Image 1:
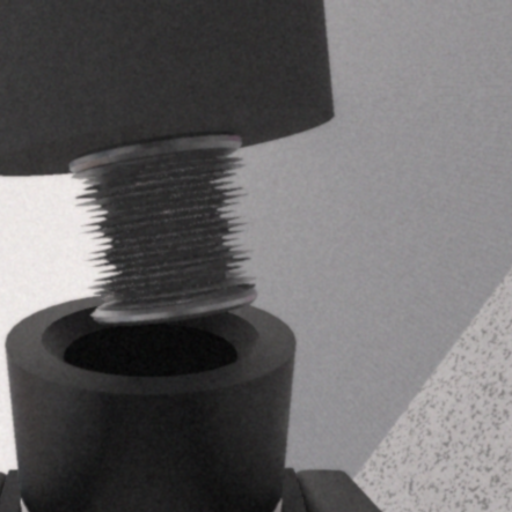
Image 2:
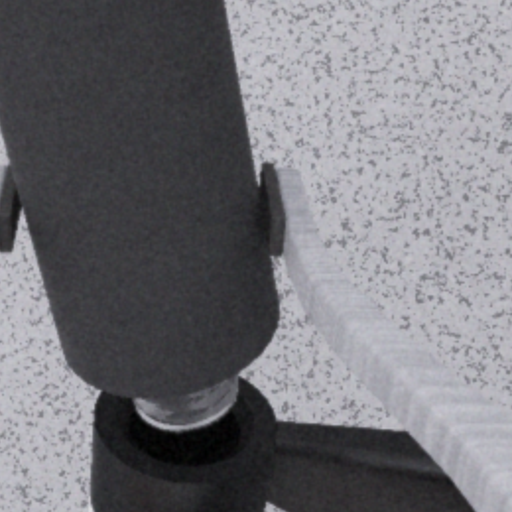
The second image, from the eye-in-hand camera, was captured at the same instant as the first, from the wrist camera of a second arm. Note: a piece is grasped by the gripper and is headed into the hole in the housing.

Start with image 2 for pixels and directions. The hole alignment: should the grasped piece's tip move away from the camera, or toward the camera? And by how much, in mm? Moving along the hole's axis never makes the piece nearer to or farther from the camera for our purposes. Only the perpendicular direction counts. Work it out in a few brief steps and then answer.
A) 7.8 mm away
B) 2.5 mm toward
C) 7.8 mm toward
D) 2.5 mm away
Image 2: leading end at x=186, y=395, hole at x=185, y=417
Image 1: leading end at x=175, y=311, hole at x=150, y=333
Let g be the gap along the axis, d the offset away from image 2's camera, and s the offset to the right in image 2
s ≈ -0.1 mm
In image 2 it looks 3.1 mm out along the axis: 0.76 g + 0.65 d = 3.1
In image 1 it looks 2.4 mm across the axis (right is positive): 0.98 d + 0.22 s = 2.4
Solving: g = 2.0 mm, d = 2.5 mm
Final answer: B
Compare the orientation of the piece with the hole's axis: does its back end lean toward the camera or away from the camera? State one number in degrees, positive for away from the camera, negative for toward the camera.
-5
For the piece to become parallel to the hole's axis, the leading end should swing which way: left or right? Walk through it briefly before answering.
Leading end at x=186, y=395
50 mm back along its center line: x=118, y=99
If it were straight, that would be at x=218, y=82
The difference has a component of 96.6 px left
At about 8.1 px/mm, that's 96.6 / 8.1 = 11.9 mm
Its back end leans asin(11.9 / 50) = 14° that way, so its leading end points right
Final answer: Left
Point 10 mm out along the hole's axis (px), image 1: x=149, y=226
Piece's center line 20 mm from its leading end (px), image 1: x=145, y=82
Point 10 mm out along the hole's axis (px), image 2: x=190, y=362
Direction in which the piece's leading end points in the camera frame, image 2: [0.19, 0.82, 0.53]
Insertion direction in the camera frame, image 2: [-0.05, 0.87, 0.49]
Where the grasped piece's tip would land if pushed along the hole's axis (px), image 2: x=185, y=405
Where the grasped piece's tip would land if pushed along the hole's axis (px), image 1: x=175, y=331
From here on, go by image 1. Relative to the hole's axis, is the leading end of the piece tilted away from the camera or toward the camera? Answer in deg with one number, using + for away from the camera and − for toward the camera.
-12
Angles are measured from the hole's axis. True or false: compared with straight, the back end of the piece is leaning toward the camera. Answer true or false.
false
